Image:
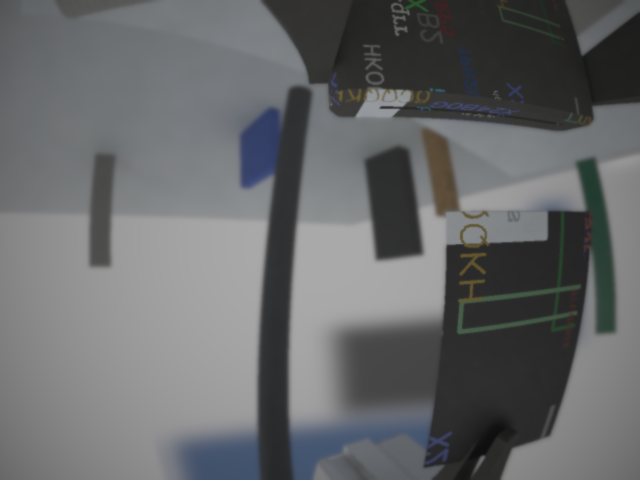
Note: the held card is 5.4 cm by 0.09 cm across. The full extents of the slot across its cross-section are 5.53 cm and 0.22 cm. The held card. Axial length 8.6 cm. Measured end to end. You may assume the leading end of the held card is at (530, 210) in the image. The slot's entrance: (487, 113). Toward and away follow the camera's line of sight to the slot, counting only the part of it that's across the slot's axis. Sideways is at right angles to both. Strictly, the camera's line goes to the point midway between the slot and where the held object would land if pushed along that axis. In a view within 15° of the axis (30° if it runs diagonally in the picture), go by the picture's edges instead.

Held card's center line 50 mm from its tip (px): (514, 371)
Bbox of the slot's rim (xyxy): [379, 106, 565, 125]
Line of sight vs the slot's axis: 76°
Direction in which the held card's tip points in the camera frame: [-0.04, -0.99, -0.10]
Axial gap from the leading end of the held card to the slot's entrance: 24 mm
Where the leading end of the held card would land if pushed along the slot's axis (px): (525, 125)
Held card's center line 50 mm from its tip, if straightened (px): (514, 369)
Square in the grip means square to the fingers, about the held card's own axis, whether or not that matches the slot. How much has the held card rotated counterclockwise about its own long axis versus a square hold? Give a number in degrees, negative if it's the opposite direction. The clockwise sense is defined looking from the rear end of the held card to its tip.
30
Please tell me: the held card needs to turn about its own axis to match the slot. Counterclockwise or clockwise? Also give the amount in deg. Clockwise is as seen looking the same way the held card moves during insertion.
Clockwise, 4°
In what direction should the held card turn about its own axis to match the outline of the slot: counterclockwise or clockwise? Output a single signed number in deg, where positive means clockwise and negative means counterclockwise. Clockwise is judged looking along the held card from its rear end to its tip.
4
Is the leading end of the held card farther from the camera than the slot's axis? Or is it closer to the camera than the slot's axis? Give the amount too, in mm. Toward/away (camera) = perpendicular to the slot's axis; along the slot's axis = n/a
Farther, 16 mm
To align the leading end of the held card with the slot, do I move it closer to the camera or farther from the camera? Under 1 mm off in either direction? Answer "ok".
Closer
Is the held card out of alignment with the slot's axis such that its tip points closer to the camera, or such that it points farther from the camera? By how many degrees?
Farther, 1°
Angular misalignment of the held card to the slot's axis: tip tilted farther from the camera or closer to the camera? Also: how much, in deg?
Farther, 1°
